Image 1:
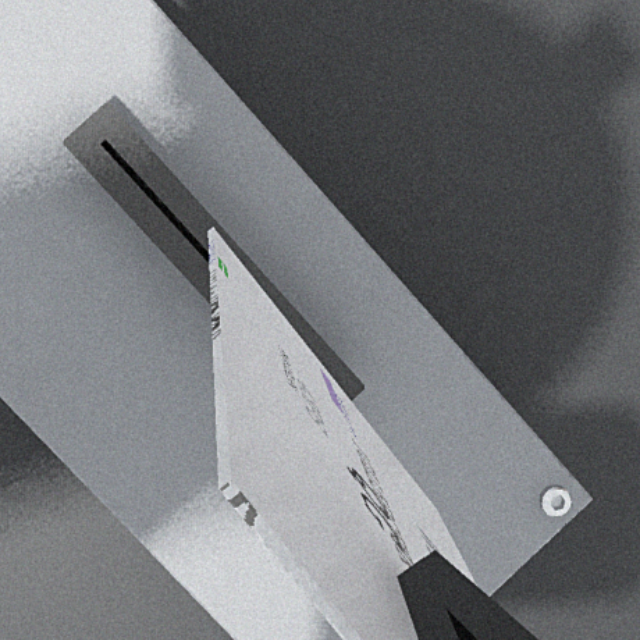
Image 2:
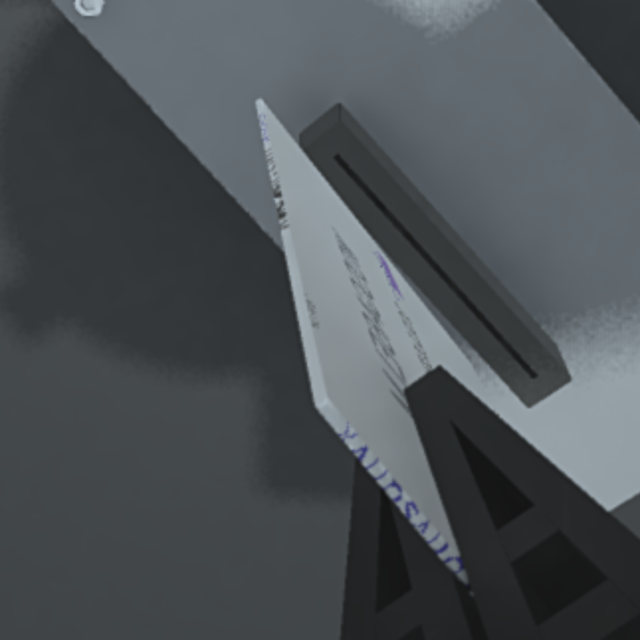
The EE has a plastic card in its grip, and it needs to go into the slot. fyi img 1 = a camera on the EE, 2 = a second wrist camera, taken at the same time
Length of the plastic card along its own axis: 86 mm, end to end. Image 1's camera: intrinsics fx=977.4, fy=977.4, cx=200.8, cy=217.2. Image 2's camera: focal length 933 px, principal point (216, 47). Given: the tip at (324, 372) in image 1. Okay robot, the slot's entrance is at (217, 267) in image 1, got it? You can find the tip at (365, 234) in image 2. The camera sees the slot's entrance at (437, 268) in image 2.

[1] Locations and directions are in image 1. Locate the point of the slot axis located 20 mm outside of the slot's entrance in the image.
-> (234, 284)
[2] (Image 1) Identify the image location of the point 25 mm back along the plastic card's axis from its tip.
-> (350, 437)
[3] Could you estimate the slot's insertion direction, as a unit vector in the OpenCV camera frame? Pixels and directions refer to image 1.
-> [-0.10, -0.06, 0.99]
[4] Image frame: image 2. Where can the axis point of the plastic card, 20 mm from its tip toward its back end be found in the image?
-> (389, 287)
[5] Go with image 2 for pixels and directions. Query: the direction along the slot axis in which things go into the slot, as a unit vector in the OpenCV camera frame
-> [0.10, -0.24, 0.96]
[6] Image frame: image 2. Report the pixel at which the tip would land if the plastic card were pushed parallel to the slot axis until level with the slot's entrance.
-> (360, 192)
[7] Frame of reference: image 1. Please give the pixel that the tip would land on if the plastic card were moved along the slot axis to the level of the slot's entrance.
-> (301, 349)
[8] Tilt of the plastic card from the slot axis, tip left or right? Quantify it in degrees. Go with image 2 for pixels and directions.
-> Left, 7 deg
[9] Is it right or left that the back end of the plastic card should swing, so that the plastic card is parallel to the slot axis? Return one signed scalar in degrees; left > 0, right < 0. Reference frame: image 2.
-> 7
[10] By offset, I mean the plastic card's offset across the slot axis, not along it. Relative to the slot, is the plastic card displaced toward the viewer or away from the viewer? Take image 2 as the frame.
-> Toward the viewer
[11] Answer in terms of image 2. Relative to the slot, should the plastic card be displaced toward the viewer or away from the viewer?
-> Away from the viewer
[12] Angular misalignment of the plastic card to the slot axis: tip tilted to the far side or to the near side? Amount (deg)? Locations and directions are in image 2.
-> Far side, 4 deg
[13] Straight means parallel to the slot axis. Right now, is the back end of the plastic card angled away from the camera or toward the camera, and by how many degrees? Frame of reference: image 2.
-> Toward the camera, 4 degrees
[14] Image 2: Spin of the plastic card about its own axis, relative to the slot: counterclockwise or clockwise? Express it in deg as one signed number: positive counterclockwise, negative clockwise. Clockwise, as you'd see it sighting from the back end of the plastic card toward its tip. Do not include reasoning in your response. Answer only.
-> -4
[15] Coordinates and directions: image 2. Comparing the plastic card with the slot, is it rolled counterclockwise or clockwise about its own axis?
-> Clockwise
